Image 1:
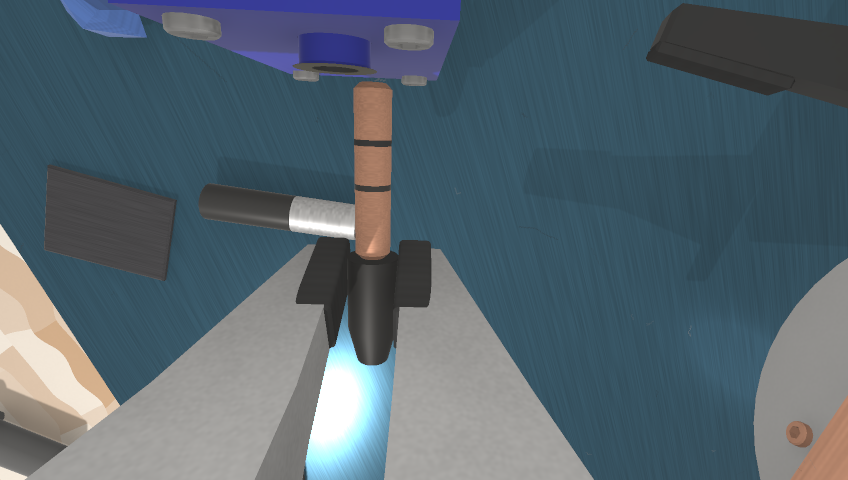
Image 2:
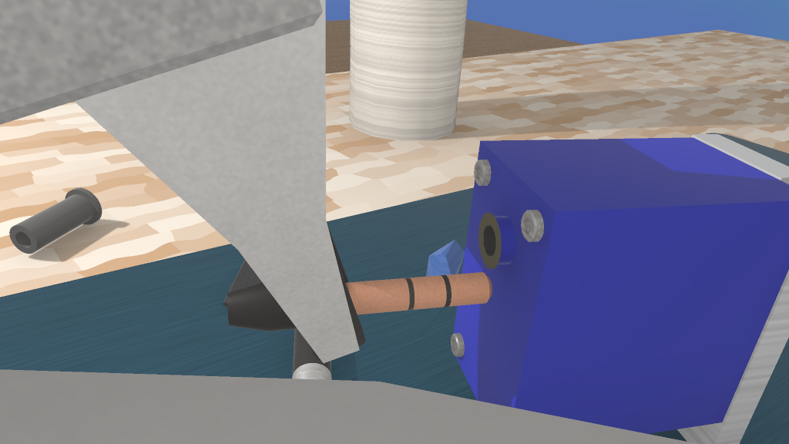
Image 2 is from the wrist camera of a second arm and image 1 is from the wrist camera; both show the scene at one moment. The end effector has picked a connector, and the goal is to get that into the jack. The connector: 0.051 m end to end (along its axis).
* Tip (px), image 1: [373, 83]
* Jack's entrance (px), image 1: [335, 69]
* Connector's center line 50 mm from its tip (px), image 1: [372, 350]
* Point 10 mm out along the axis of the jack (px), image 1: [337, 141]
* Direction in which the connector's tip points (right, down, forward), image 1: [0.04, -0.96, -0.28]
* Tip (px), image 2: [487, 287]
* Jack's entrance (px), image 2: [489, 240]
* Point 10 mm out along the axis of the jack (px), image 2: [443, 243]
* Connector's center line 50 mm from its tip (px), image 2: [235, 308]
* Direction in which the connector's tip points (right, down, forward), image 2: [0.97, -0.05, 0.23]
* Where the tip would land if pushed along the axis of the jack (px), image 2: [491, 287]
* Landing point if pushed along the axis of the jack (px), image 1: [373, 77]
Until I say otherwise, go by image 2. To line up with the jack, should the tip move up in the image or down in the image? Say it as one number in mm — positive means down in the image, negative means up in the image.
-9.5
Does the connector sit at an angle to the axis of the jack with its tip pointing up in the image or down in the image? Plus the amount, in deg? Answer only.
0°
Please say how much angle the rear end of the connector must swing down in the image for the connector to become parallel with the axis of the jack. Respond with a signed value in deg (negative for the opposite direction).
0
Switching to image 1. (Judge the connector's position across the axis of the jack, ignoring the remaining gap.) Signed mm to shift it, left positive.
5.6 mm
